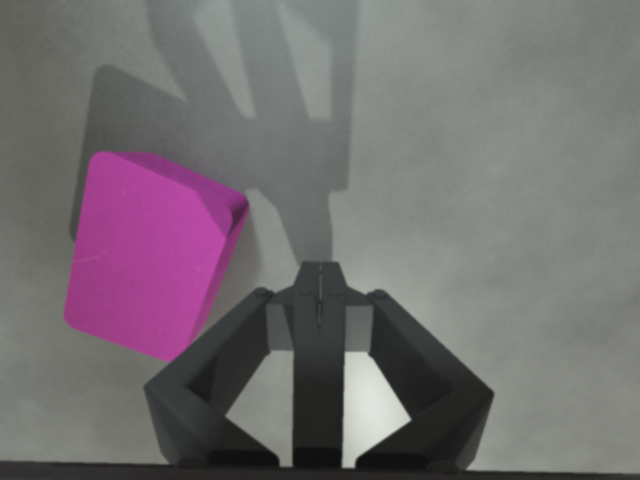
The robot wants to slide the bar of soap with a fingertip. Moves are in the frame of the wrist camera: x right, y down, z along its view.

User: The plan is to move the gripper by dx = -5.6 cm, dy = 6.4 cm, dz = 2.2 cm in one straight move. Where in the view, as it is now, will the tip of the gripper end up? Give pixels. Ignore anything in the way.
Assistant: (220, 386)

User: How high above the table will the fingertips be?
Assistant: 0.9 cm

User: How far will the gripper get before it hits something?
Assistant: All the way

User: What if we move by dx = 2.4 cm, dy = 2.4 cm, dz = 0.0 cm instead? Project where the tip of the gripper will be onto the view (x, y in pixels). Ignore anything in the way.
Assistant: (369, 330)

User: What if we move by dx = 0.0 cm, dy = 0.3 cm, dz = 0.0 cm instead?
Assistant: (320, 285)
